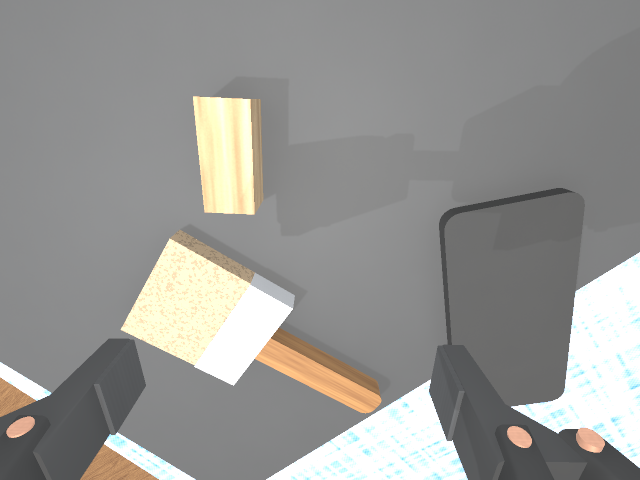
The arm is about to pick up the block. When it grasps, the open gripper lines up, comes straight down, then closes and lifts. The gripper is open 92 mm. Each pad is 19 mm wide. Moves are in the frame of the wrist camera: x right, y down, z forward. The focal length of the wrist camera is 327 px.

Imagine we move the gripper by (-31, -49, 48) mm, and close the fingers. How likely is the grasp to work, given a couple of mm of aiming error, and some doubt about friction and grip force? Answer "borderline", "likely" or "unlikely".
likely

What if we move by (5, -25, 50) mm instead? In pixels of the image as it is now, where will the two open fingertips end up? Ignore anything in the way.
(210, 270) and (407, 273)

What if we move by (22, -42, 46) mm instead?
(245, 232) and (446, 236)
